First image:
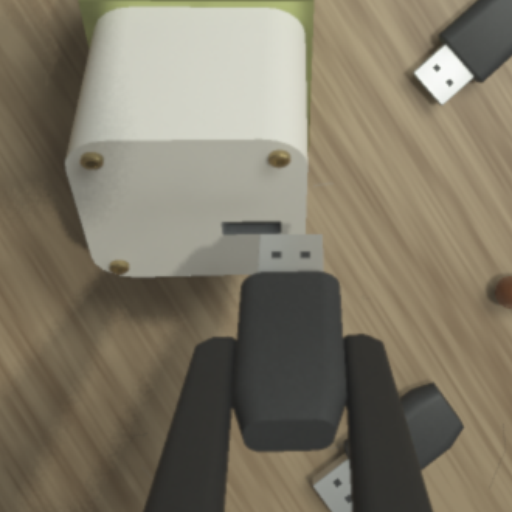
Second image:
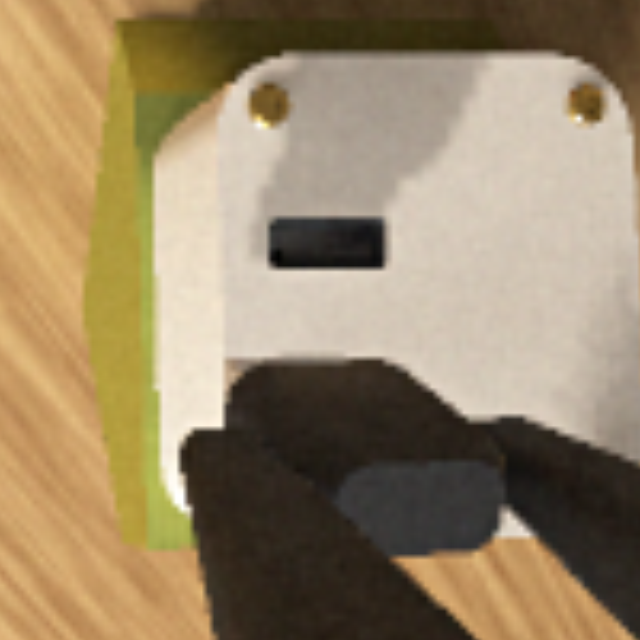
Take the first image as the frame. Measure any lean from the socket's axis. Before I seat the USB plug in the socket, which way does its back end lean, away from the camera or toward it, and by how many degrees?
Toward the camera, by 16 degrees.
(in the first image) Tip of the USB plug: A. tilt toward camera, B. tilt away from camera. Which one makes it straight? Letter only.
A
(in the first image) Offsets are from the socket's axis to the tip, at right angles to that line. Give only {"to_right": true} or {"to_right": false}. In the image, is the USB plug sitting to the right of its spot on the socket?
{"to_right": true}
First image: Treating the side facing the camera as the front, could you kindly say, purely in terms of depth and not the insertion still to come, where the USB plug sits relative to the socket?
In front of it
